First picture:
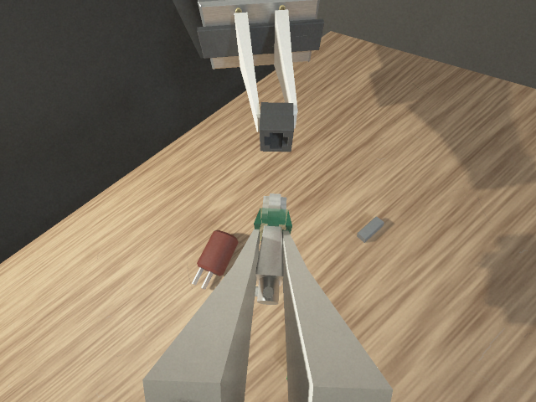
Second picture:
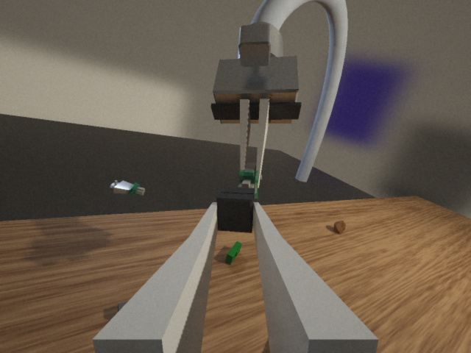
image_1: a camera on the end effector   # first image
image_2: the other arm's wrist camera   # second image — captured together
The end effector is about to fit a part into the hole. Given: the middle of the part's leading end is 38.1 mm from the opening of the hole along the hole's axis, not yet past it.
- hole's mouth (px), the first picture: (276, 141)
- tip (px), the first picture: (275, 198)
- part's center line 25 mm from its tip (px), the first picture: (272, 241)
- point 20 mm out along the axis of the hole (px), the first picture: (275, 168)
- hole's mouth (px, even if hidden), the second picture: (239, 201)
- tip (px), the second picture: (245, 190)
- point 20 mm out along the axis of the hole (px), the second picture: (242, 192)
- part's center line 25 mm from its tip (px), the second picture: (248, 183)
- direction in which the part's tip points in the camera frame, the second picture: [-0.19, 0.23, -0.95]
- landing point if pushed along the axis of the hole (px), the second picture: (239, 207)
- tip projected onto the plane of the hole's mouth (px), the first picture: (276, 146)
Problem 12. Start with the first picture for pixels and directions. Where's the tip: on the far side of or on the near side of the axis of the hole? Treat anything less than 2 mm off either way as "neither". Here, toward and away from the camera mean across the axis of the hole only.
far side
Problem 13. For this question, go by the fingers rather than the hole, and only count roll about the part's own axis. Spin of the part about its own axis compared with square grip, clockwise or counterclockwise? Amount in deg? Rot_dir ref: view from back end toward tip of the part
0°
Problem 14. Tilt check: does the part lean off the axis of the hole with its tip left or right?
right
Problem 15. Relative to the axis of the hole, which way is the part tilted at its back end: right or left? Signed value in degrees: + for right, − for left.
-2
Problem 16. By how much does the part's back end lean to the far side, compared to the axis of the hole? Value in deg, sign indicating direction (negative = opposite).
0
